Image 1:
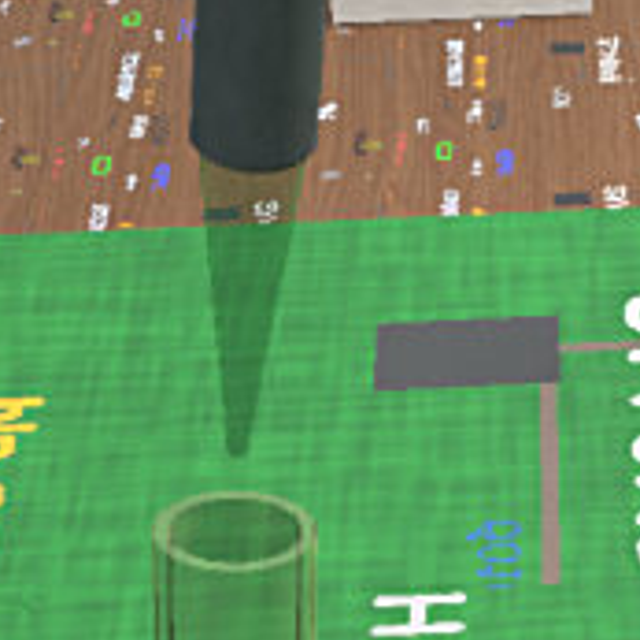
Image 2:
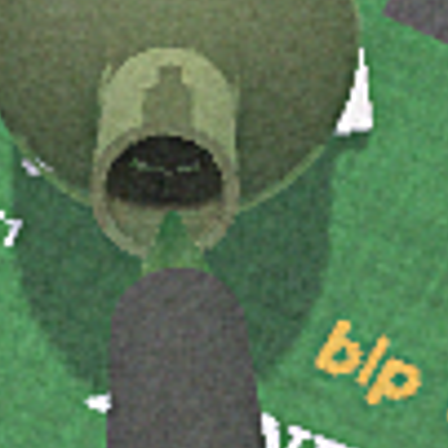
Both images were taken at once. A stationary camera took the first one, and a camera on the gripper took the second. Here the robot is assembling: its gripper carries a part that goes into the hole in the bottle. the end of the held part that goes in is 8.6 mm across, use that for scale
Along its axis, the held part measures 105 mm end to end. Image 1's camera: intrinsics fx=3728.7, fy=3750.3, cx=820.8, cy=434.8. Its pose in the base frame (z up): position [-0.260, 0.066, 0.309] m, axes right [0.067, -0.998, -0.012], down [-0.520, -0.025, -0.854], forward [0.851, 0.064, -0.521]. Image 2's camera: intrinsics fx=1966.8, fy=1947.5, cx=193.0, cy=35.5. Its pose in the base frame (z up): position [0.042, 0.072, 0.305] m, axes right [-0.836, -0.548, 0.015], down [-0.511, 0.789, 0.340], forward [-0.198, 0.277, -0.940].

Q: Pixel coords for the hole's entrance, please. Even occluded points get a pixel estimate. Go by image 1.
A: (235, 530)

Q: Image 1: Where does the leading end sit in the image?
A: (237, 451)

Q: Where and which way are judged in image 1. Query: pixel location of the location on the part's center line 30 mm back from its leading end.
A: (254, 120)

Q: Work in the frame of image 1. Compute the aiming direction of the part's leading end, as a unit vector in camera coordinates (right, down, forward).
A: [-0.12, 0.88, 0.47]

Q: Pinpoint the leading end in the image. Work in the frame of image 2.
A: (171, 220)

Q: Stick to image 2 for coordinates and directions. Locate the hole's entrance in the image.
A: (164, 191)

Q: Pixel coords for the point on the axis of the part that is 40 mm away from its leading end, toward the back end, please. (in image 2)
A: (182, 390)

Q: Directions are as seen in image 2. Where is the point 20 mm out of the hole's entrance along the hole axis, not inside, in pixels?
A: (160, 267)

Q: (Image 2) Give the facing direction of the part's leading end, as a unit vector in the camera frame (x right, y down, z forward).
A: [-0.03, -0.20, 0.98]

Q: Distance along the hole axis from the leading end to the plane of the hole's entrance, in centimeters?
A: 0.8 cm

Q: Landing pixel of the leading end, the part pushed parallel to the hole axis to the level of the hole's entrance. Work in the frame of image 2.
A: (172, 192)

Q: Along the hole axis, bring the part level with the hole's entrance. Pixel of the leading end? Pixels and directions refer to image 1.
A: (237, 534)

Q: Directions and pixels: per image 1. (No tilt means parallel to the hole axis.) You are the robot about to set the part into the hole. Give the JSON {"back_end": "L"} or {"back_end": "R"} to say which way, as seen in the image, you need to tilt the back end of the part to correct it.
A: {"back_end": "L"}

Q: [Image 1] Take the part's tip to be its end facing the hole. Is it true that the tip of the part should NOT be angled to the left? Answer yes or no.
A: yes

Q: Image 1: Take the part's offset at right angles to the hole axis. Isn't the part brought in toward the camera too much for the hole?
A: Yes

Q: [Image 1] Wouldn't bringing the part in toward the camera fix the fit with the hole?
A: No
